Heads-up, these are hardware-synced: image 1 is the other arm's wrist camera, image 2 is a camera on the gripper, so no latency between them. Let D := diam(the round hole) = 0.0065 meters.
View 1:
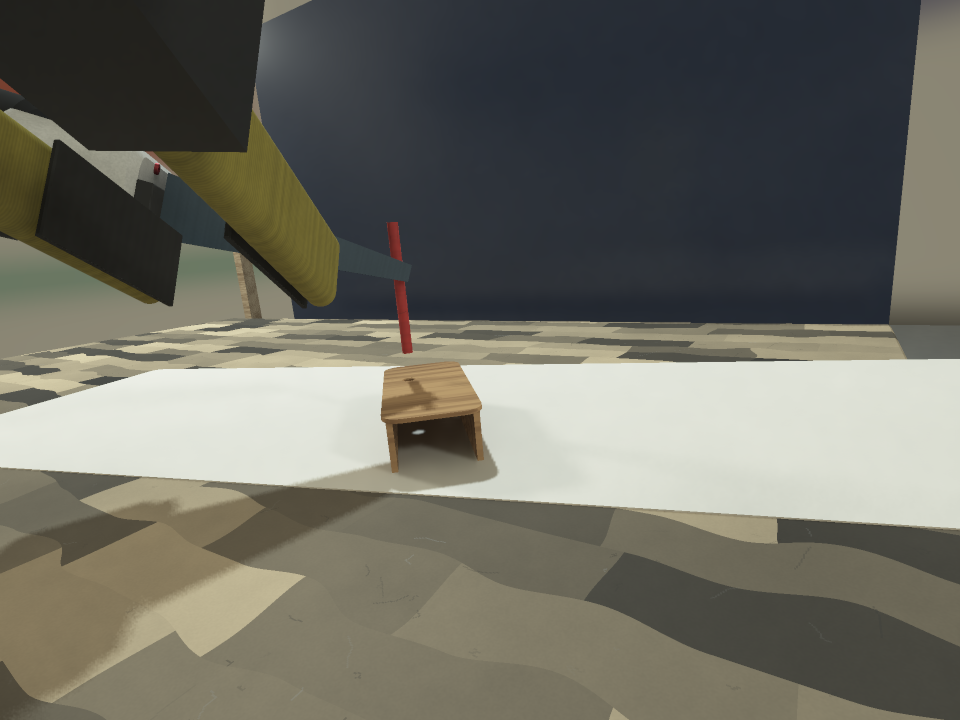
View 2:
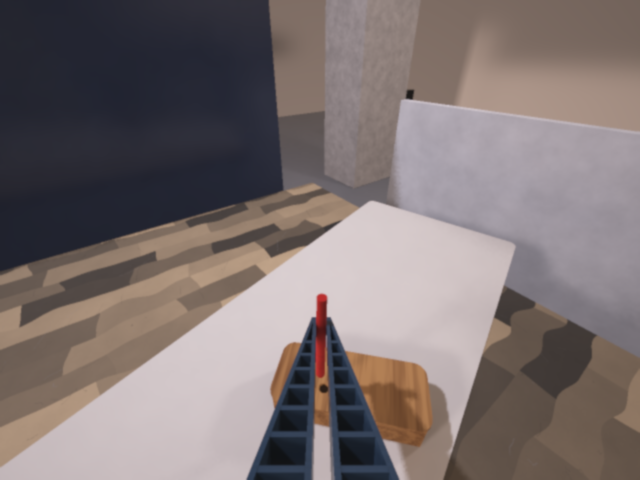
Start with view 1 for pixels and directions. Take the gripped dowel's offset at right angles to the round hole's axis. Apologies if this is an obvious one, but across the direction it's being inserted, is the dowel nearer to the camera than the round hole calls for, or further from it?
further
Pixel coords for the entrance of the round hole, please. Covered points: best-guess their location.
(408, 379)
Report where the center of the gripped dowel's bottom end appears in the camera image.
(407, 352)
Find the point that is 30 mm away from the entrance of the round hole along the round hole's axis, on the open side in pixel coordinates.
(402, 328)
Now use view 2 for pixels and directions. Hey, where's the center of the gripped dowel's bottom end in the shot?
(320, 373)
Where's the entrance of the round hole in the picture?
(323, 388)
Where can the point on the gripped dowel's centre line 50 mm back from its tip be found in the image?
(321, 325)
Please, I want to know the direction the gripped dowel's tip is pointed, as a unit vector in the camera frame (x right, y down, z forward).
[-0.01, 0.83, 0.56]
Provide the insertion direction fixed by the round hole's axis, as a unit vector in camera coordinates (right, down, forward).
[0.00, 0.83, 0.56]
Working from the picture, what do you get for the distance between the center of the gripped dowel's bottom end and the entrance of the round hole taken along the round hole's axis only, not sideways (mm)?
15 mm
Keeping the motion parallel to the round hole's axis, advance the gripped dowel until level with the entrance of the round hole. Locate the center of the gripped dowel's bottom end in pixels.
(320, 385)
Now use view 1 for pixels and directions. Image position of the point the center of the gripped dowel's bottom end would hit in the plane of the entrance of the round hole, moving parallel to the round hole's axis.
(410, 378)
